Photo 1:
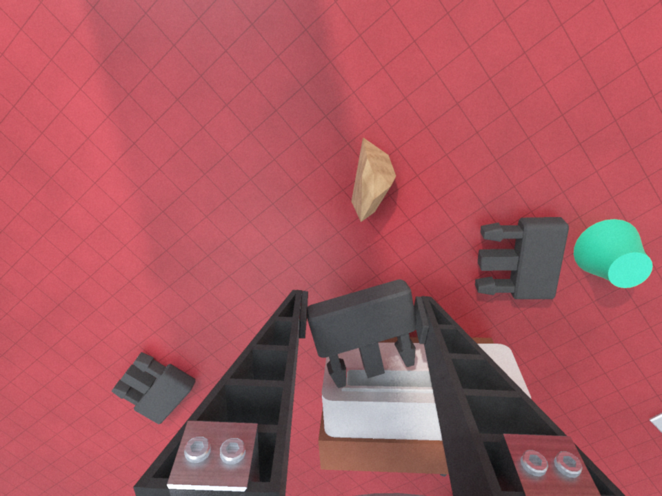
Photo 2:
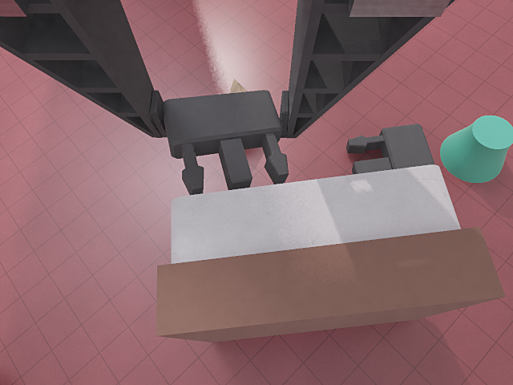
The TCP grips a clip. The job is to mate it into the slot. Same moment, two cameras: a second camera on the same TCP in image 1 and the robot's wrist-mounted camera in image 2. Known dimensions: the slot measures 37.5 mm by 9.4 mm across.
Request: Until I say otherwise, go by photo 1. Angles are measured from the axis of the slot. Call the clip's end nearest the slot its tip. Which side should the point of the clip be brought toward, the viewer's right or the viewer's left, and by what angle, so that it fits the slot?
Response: The viewer's left, 10°
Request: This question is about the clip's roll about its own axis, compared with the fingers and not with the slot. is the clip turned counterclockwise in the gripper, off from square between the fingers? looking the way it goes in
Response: yes
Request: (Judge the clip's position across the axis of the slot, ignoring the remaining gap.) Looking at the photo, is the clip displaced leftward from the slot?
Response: Yes
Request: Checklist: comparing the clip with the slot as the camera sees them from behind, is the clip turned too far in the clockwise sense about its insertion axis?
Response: No
